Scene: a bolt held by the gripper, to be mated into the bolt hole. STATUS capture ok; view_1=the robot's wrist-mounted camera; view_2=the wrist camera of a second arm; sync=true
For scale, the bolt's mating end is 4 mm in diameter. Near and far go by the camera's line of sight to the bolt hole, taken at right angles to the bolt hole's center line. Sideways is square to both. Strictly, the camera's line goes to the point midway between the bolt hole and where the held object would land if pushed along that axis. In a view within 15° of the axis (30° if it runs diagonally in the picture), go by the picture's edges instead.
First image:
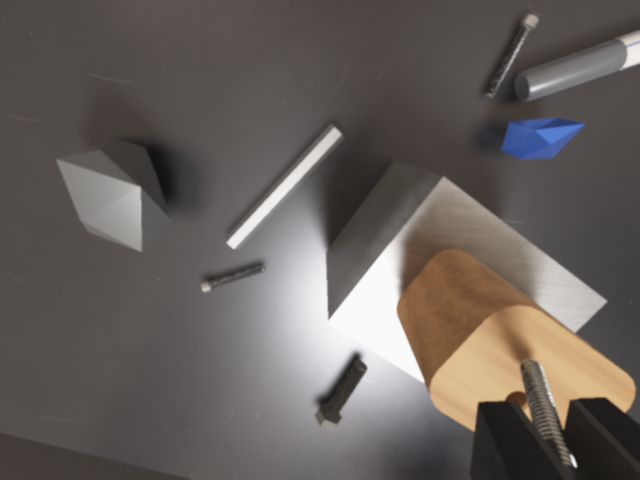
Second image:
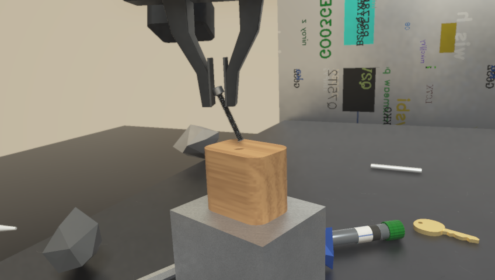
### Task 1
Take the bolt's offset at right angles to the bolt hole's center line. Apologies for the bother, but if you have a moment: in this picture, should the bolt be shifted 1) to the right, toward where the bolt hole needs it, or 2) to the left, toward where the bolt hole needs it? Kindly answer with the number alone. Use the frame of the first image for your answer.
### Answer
2

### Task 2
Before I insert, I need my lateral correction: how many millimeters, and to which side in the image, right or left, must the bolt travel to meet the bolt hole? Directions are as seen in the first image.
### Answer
6.4 mm, left

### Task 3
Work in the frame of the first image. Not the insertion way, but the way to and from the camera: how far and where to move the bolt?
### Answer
7.6 mm farther from the camera

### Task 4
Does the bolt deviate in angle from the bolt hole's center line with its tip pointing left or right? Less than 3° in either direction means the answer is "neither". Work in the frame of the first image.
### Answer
Right

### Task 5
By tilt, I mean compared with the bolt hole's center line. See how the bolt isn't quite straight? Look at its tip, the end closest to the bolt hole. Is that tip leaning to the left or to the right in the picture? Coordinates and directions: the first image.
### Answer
Right

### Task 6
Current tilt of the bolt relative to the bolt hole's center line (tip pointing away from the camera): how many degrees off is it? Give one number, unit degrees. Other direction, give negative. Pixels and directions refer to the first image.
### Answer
19
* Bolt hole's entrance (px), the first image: [517, 401]
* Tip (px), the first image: [530, 367]
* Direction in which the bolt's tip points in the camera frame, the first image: [0.39, -0.18, 0.90]
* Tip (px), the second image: [241, 140]
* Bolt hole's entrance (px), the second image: [238, 148]
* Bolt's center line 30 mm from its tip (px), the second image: [217, 90]
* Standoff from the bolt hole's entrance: 1.7 mm
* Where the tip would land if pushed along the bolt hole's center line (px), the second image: [241, 143]
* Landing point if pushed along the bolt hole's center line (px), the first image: [525, 361]
